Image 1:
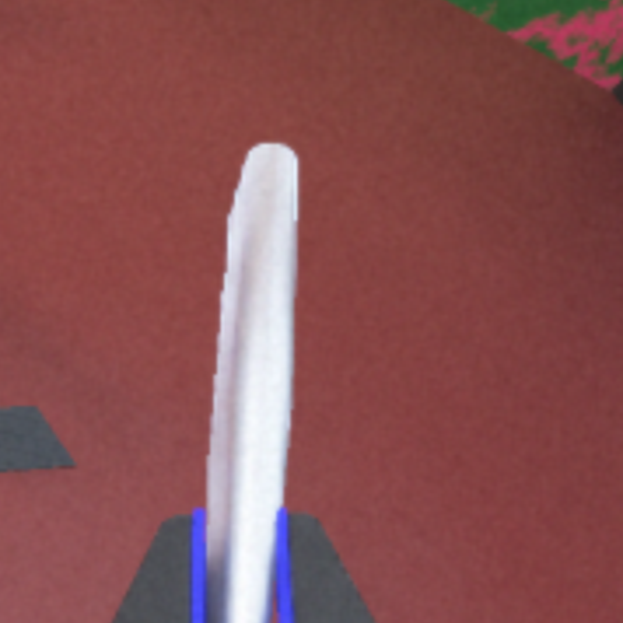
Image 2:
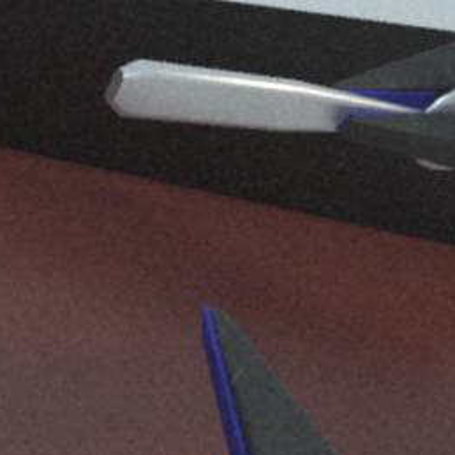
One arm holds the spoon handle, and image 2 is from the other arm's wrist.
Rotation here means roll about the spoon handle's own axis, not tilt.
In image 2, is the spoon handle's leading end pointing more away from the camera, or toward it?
Toward
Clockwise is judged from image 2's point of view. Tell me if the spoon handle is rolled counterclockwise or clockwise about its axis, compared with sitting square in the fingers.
Counterclockwise
